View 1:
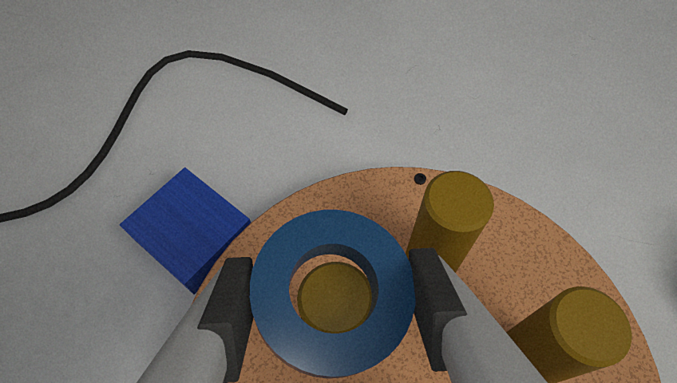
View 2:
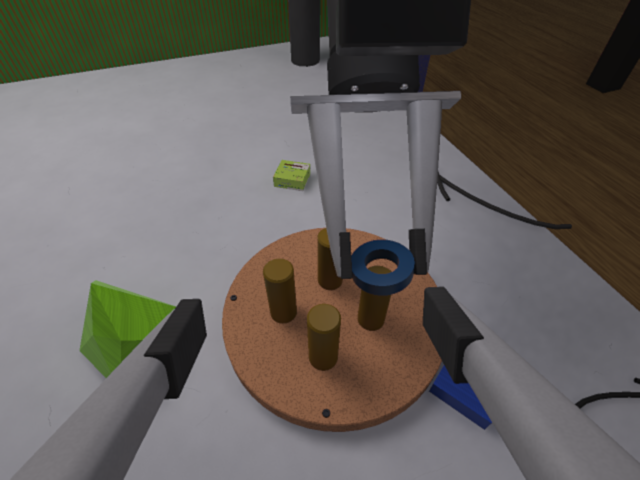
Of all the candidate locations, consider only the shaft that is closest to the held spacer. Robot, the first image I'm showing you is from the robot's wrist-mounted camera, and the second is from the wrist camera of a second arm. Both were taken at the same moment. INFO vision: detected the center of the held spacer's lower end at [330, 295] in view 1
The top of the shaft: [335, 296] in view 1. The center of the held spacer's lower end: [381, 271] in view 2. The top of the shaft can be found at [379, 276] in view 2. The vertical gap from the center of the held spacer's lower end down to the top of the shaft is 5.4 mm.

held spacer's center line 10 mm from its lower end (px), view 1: [333, 287]
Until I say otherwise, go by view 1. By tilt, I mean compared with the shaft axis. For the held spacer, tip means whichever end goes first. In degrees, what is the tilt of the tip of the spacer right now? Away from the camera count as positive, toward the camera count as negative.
+5°
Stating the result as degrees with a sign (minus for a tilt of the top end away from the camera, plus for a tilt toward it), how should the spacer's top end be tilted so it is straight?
-5°
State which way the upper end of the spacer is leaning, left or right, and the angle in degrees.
Right, 7 degrees
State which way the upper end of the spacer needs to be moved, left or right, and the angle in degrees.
Left, 7 degrees
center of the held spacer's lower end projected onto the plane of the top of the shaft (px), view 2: [380, 275]
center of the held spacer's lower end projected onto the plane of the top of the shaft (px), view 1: [330, 300]
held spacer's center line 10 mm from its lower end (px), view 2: [381, 262]
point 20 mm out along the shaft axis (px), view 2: [382, 259]
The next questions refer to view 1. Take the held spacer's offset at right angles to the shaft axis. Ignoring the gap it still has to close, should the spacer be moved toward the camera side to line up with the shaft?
No
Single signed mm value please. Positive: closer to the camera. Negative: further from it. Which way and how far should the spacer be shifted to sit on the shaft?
-1
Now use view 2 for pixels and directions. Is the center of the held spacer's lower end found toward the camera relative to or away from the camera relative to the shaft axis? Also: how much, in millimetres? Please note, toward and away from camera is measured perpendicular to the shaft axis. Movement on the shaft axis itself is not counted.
1 mm away
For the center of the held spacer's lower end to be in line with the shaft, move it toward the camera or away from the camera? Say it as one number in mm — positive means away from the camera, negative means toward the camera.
-1
